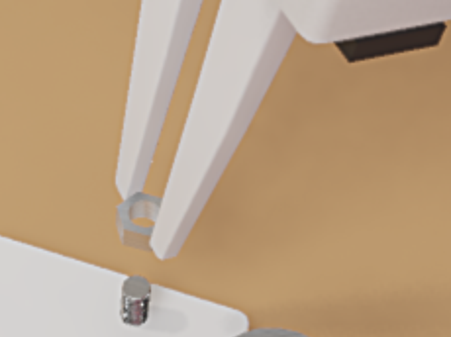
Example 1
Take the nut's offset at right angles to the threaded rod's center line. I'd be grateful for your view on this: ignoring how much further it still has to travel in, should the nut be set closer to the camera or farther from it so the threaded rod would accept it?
closer
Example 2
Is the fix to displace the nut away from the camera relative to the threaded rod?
No
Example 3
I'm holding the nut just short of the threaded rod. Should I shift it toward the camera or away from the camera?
I should shift it toward the camera.
